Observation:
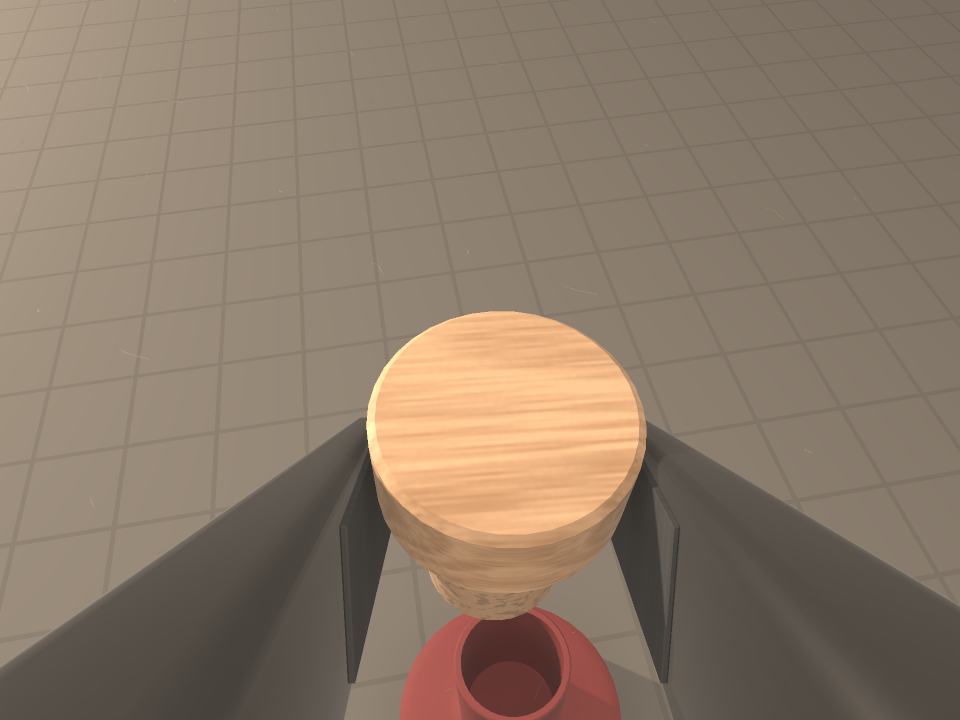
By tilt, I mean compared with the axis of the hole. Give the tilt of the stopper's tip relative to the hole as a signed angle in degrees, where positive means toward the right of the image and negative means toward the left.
-3°

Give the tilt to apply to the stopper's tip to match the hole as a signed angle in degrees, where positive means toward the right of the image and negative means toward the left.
+3°

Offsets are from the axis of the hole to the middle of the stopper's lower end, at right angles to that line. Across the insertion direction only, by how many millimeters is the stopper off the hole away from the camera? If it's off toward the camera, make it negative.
-2.3 mm

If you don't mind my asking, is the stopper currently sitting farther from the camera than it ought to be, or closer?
closer

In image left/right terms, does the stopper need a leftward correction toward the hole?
No

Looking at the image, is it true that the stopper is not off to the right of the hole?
Yes
